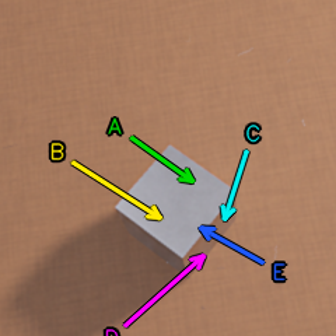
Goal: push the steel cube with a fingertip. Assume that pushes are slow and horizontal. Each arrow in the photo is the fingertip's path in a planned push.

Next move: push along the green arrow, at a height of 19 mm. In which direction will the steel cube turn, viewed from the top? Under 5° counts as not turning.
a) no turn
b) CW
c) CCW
b
